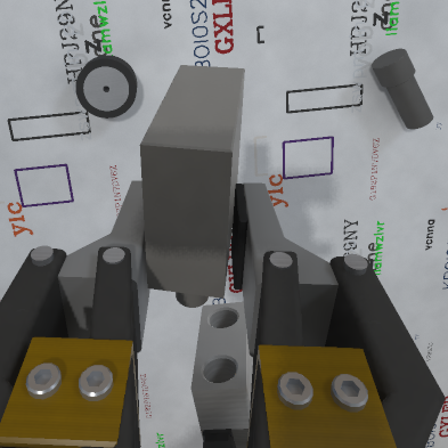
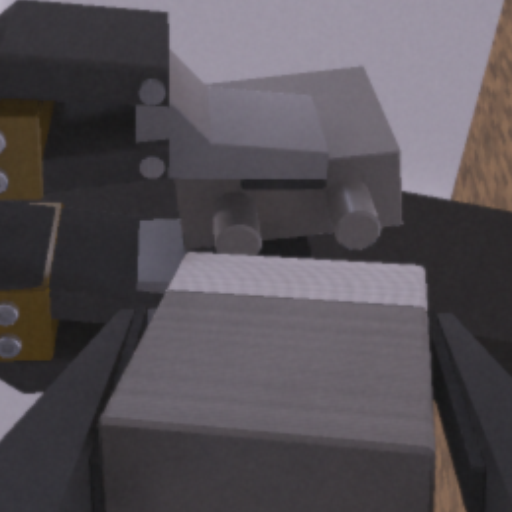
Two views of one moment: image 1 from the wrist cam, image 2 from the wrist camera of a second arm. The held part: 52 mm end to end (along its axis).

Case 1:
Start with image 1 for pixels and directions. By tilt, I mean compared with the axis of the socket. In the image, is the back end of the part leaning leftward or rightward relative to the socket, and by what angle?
Rightward, 10°

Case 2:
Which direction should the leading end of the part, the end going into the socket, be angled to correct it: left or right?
right

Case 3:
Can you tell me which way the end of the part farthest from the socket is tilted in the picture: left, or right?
Right

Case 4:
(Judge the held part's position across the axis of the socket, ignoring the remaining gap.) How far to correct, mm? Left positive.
-2.1 mm

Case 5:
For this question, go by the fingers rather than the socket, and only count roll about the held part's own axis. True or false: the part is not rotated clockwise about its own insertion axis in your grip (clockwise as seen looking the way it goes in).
False

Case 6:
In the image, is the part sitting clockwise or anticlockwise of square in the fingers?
clockwise

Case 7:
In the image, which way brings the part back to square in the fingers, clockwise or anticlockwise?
anticlockwise

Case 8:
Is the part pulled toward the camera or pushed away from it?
pulled

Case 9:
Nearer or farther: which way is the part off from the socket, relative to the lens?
Nearer

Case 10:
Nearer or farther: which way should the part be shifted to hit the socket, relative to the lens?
Farther

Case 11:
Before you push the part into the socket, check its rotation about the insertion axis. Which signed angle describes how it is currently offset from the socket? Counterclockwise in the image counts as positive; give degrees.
-4°

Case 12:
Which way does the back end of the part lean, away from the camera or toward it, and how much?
Toward the camera, 16 degrees.

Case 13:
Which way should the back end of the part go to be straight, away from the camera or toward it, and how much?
Away from the camera, 16 degrees.
